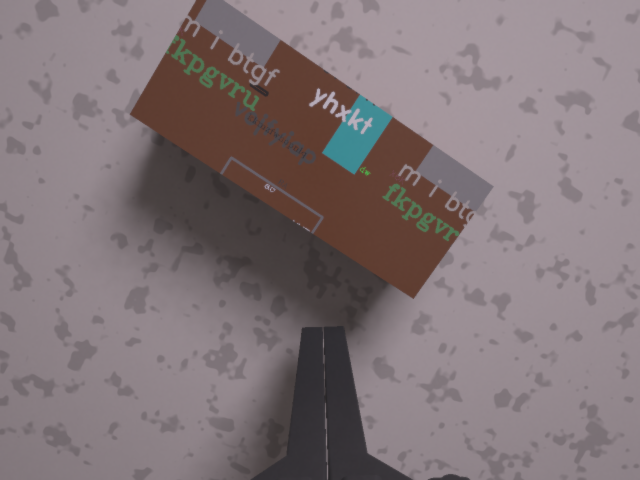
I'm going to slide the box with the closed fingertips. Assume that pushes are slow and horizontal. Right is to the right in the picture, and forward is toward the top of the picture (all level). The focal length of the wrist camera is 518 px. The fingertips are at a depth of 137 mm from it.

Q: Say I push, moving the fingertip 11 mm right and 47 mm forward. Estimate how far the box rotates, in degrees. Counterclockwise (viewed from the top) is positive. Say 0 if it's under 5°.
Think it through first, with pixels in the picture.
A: The push goes from (323, 354) to (369, 175).
In the picture, it goes mostly up.
The center of mass is at (314, 150).
The push's line passes right of the center of mass.
Pushing up, right of the center of mass, turns it counterclockwise.
Answer: 32

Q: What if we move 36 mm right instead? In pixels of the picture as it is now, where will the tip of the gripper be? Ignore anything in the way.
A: (461, 354)
